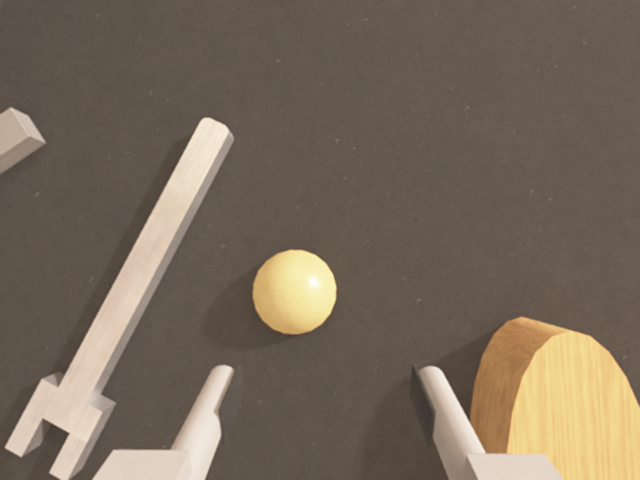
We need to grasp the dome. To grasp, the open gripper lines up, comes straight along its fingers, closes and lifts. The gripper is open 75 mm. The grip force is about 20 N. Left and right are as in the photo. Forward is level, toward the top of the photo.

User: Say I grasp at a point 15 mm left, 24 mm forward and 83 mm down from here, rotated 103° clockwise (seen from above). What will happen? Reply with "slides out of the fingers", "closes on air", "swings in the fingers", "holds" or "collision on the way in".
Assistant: holds
